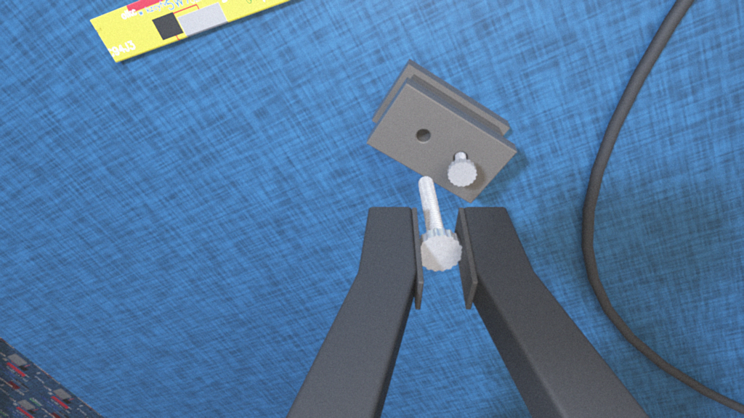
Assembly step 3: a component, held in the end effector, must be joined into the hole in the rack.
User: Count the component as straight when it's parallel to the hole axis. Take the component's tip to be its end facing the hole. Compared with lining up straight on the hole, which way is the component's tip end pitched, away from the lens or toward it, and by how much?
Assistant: Away from the lens, 2.5°

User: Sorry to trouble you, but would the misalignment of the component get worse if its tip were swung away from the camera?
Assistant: Yes

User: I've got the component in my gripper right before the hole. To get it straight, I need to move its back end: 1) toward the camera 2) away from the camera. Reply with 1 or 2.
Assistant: 2

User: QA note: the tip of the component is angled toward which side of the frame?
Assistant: Left

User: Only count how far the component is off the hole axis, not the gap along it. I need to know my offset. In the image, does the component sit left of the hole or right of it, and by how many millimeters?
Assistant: Right of it, 1.0 mm

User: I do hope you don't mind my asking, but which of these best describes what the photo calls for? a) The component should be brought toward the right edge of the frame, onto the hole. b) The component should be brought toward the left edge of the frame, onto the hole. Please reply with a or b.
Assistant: b

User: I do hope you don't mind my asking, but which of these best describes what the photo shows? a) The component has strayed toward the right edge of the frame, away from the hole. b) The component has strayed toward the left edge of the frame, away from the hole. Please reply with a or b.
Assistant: a

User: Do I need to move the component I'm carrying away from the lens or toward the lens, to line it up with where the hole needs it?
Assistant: I need to move it away from the lens.

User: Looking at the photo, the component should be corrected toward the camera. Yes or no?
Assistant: No
